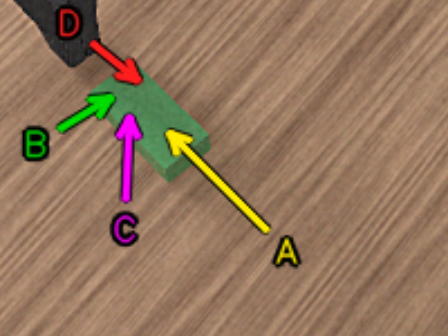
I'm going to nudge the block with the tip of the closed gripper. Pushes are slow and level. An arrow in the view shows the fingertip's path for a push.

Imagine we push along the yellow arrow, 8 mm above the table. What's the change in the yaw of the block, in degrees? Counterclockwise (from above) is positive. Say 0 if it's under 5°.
0
